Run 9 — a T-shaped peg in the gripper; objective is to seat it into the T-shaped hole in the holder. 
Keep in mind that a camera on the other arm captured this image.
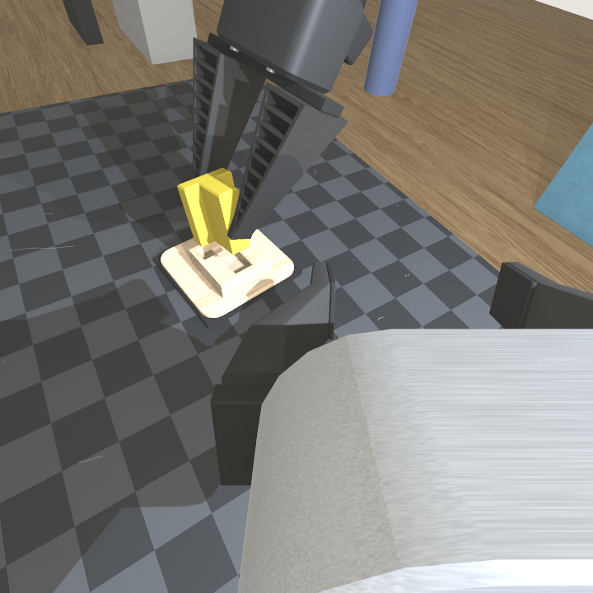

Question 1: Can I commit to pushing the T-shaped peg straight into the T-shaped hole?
No. Tilt the T-shaped peg's rear end 6.3 degrees right and 11.2 degrees to the near side, pivoting on its lower end. Then slide it straight in.
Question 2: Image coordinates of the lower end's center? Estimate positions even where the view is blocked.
[228, 241]
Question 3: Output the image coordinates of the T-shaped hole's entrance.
[230, 254]
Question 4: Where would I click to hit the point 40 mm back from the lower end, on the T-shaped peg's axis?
[216, 192]
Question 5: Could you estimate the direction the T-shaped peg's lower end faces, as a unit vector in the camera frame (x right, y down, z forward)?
[0.09, 0.74, 0.67]
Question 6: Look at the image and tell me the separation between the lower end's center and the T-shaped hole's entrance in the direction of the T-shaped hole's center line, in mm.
13.2 mm
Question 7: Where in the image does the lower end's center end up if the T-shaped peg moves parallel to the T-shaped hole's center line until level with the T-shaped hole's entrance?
[230, 254]
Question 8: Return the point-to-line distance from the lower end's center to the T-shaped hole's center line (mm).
0.1 mm
